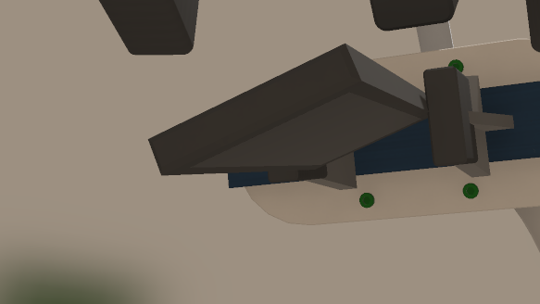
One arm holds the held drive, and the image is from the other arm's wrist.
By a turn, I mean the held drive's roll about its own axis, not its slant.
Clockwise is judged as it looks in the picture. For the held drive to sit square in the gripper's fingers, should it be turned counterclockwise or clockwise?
clockwise
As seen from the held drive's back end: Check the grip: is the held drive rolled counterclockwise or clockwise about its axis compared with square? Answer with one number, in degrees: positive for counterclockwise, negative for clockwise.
-18
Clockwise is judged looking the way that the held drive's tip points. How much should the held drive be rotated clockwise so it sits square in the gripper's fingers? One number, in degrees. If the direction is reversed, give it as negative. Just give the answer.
-18
